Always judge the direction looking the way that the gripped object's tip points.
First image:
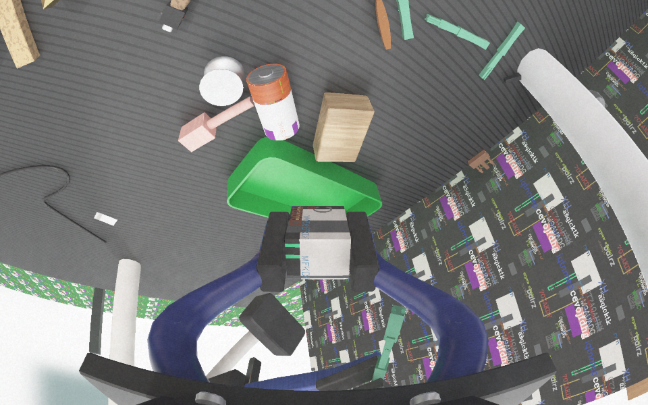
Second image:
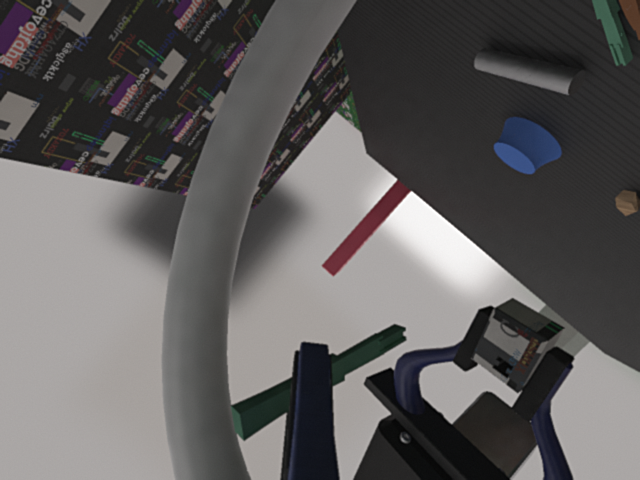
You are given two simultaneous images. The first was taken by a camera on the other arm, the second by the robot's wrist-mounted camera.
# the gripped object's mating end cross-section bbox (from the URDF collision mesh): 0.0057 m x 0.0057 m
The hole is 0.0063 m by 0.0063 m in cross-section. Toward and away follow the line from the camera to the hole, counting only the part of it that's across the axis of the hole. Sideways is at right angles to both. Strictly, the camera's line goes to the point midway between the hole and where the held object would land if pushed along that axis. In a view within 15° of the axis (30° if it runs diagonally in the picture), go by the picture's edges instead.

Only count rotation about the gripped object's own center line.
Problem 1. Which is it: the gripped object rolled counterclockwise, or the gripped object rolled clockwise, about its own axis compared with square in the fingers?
Counterclockwise
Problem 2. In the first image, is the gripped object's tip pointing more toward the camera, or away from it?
Toward
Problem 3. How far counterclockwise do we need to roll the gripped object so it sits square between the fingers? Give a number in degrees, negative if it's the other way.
-22
